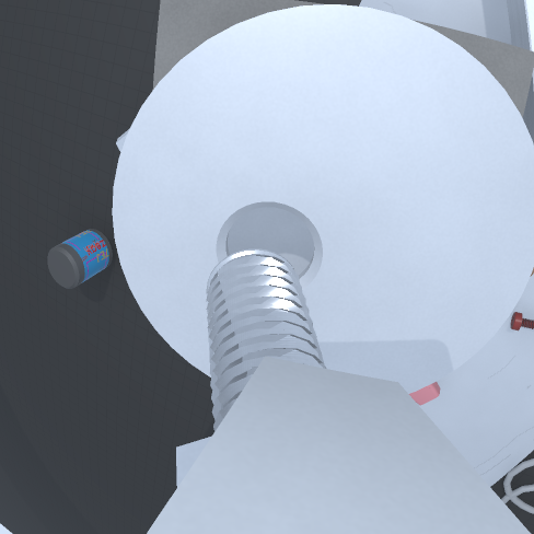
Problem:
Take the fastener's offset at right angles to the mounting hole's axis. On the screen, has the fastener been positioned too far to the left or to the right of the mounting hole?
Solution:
It has been positioned too far to the left.
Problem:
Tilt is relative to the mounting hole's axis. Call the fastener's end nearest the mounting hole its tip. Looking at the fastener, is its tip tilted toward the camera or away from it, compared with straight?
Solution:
toward
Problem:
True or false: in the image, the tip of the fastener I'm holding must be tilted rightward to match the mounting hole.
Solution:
True
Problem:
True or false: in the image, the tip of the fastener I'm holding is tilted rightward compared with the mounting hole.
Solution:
False
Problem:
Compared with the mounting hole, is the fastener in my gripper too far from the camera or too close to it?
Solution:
It's too far from the camera.
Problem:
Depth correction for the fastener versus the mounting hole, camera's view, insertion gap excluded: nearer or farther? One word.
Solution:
nearer
